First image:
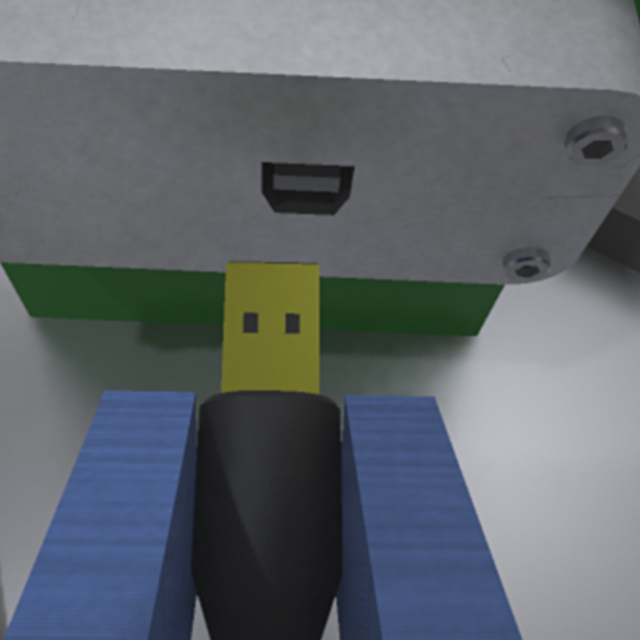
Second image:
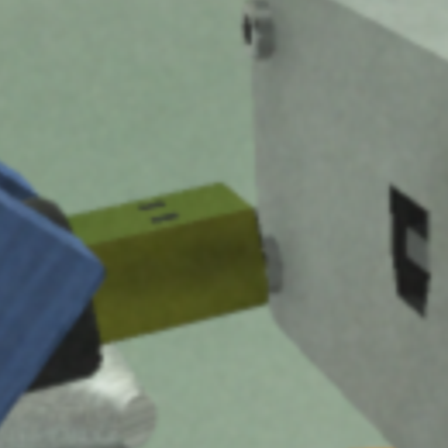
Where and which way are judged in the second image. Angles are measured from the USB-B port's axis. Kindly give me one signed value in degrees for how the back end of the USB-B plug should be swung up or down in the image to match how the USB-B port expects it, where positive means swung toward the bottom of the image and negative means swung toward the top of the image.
-8.2°
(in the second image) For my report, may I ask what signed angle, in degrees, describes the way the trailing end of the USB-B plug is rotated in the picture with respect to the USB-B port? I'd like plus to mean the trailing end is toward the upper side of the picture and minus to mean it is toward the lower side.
-8.2°
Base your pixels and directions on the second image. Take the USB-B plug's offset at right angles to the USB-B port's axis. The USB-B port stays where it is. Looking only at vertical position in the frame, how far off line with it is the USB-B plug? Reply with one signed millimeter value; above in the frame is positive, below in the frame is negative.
+2 mm
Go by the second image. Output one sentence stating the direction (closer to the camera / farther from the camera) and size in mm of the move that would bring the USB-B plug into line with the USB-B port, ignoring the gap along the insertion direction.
Move it 3 mm closer to the camera.
